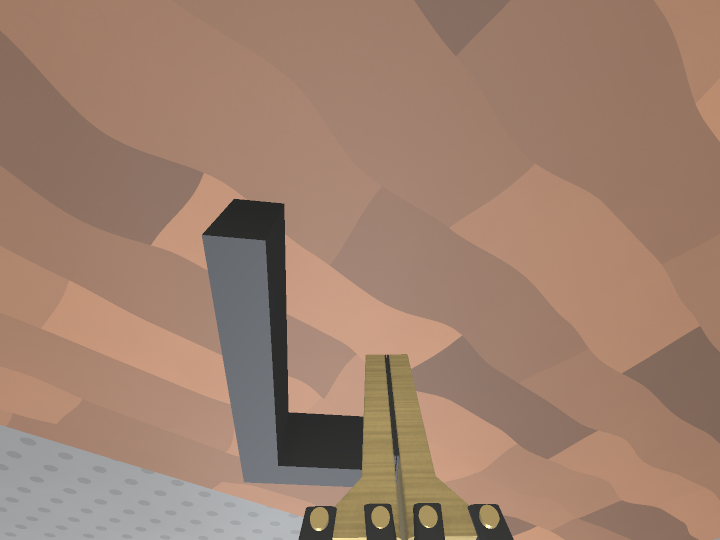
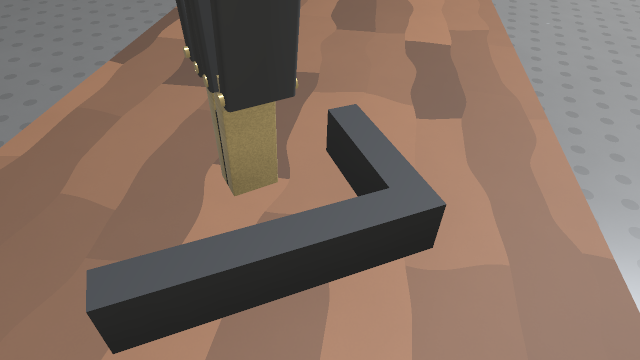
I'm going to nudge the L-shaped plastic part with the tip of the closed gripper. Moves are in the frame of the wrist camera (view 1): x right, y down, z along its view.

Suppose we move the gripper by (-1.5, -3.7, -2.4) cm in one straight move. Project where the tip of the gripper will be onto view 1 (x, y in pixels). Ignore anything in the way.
(347, 284)

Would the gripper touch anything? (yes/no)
no

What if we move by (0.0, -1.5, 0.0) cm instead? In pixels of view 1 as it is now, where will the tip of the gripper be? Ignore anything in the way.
(385, 335)

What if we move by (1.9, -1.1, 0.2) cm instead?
(430, 344)

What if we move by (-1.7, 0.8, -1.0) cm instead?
(344, 402)

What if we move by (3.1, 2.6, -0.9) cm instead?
(469, 446)

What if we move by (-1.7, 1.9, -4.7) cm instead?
(334, 497)
